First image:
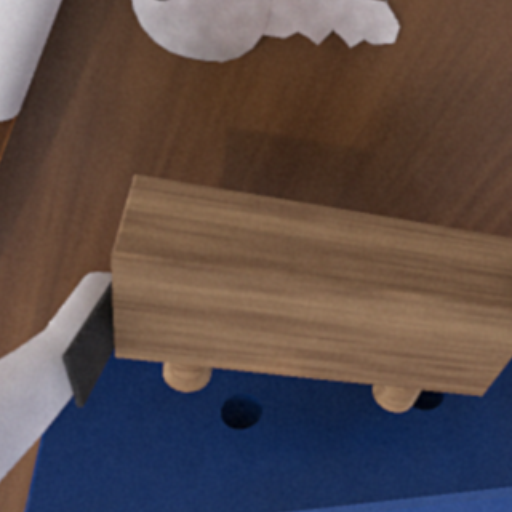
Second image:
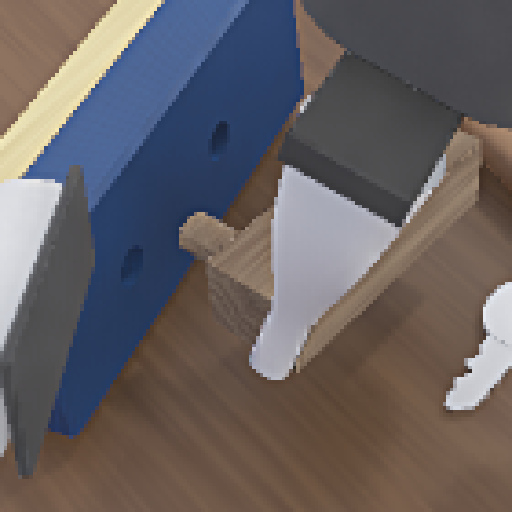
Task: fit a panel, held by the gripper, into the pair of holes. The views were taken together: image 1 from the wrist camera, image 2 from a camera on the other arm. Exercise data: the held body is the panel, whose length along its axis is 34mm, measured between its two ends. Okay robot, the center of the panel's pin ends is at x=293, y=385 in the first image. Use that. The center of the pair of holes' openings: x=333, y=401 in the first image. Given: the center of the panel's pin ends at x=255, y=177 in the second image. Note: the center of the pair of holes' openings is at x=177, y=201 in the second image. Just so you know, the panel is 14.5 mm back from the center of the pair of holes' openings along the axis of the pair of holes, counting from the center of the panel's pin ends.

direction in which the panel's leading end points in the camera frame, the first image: [-0.24, 0.64, 0.73]
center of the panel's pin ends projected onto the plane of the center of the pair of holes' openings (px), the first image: x=298, y=425
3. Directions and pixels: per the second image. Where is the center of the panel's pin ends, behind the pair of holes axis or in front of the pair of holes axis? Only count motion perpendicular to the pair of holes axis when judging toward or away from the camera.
behind
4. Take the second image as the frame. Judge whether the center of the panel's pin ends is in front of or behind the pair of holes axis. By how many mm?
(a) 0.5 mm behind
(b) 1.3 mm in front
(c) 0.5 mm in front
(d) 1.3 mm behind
d
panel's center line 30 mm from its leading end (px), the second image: x=375, y=242
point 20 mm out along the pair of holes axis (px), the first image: x=332, y=342
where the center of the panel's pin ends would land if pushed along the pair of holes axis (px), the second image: x=191, y=160
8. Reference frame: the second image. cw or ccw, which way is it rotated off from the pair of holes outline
cw
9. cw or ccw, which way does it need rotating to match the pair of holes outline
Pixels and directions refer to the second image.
ccw
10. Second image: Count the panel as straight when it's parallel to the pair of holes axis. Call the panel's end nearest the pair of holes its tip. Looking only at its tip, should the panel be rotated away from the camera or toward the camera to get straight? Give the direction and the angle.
Toward the camera, 9°
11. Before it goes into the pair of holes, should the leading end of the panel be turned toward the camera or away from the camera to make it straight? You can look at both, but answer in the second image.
toward
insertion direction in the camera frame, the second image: [-0.92, -0.27, 0.29]
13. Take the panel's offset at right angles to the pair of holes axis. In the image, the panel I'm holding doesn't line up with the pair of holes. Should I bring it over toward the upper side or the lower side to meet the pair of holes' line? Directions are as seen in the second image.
lower
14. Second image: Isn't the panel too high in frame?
Yes
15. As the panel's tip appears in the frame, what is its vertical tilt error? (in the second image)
Tip tilted up
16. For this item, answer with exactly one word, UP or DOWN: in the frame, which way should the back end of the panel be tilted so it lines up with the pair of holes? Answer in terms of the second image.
UP
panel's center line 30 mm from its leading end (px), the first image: x=333, y=267
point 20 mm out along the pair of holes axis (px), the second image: x=266, y=226
